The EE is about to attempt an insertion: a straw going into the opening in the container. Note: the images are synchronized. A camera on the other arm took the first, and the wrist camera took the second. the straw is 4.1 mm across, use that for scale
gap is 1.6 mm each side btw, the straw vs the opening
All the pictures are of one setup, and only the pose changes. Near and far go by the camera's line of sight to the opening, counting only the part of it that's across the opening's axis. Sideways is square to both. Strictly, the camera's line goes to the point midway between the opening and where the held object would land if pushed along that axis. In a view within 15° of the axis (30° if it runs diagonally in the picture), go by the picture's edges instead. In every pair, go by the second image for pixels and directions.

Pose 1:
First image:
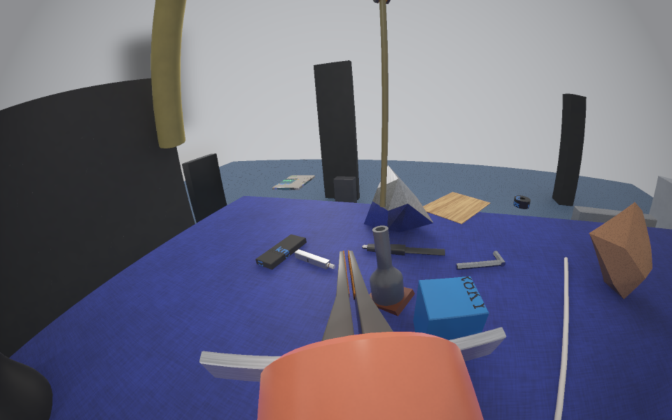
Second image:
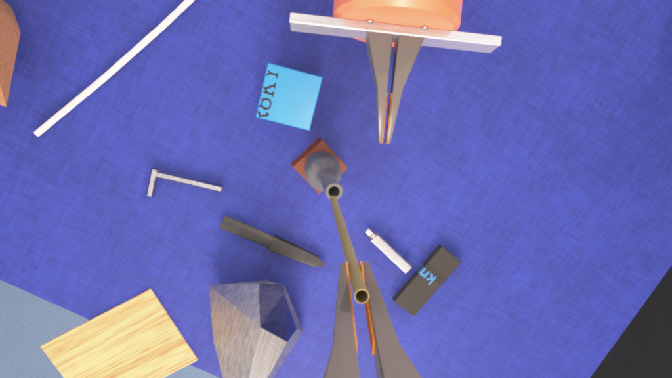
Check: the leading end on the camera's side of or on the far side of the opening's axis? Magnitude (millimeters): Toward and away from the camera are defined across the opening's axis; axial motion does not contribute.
3 mm to the camera's side
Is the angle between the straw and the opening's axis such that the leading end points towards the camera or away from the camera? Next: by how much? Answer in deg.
12 deg away
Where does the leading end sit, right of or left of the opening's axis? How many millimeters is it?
3 mm left
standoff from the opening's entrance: 17 mm

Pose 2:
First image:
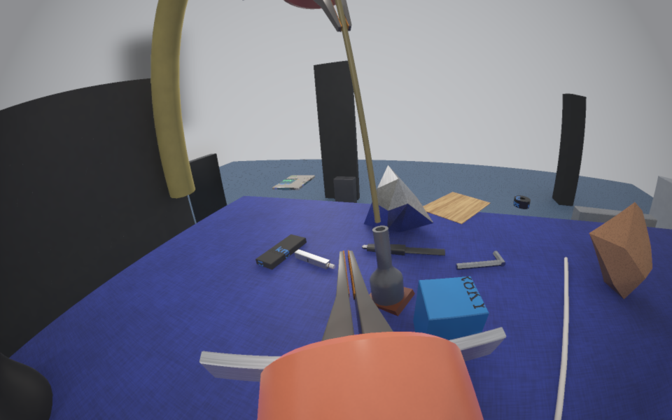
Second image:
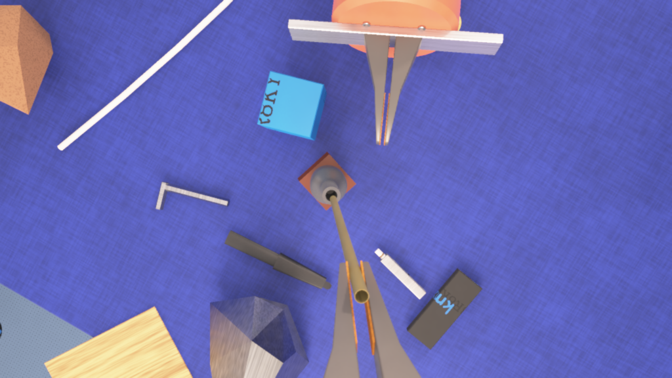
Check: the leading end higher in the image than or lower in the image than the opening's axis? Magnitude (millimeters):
1 mm lower
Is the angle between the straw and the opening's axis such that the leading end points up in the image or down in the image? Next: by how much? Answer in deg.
0 deg
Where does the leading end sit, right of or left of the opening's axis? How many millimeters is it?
1 mm right
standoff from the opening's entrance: 5 mm

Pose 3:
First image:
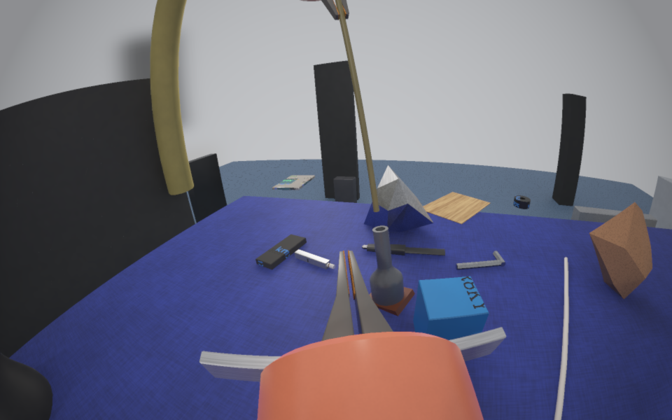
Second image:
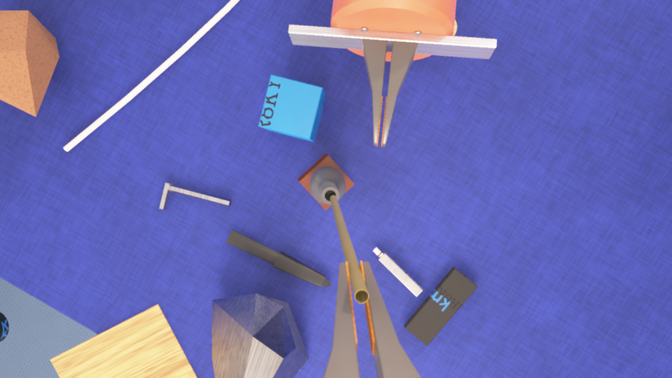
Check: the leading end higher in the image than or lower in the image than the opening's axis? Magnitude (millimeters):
1 mm higher
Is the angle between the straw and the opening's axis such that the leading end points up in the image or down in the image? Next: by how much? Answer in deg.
0 deg
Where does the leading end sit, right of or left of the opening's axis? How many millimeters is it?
1 mm right
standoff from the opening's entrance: 14 mm

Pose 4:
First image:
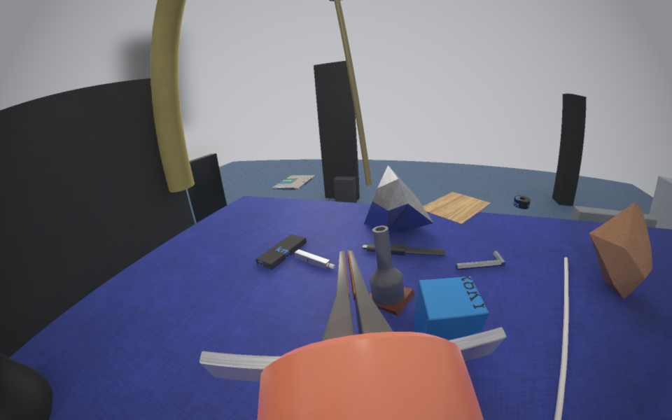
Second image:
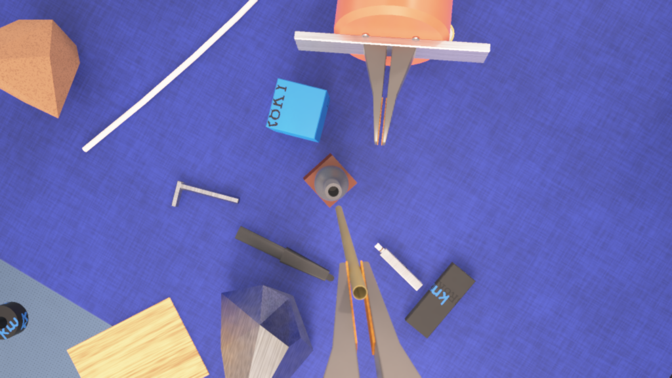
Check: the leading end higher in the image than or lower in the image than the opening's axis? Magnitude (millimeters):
7 mm lower
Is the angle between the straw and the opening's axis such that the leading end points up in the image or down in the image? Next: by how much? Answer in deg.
1 deg down
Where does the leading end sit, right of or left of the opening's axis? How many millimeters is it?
2 mm right
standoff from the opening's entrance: 32 mm

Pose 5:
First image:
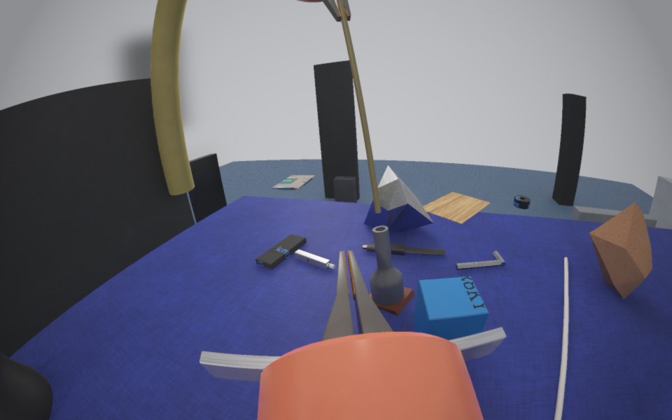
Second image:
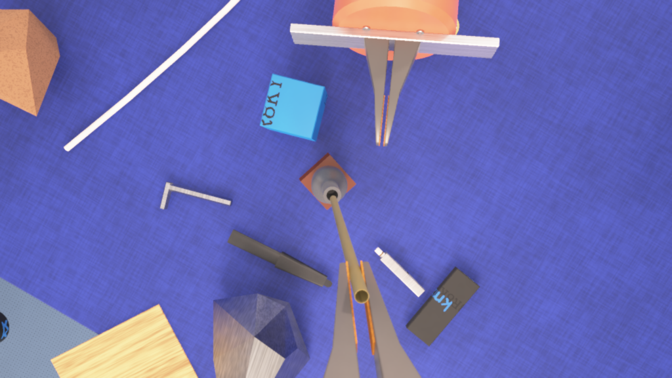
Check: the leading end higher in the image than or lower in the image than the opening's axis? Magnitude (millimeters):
0 mm
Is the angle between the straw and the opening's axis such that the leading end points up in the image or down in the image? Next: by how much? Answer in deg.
0 deg
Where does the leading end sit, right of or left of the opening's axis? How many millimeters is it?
0 mm
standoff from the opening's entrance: 13 mm

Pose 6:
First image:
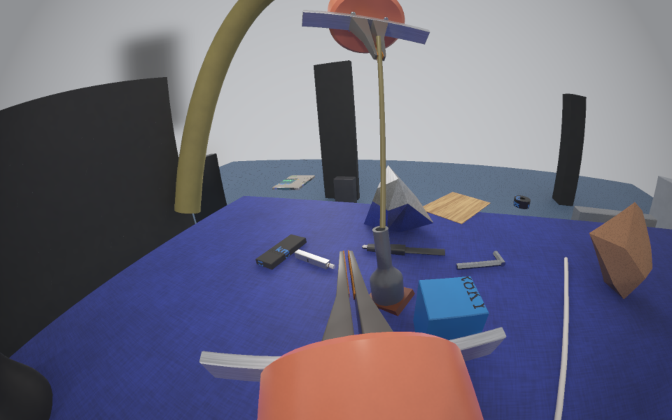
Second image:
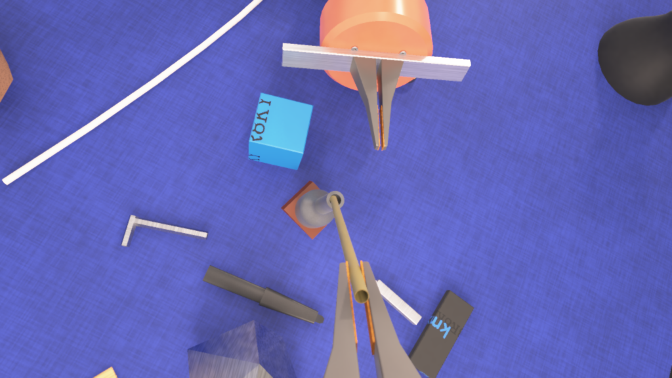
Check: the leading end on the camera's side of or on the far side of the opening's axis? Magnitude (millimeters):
1 mm to the camera's side
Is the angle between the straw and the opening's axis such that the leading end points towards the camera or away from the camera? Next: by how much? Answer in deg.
19 deg away
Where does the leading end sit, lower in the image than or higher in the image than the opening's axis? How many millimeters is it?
1 mm higher
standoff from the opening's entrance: 1 mm
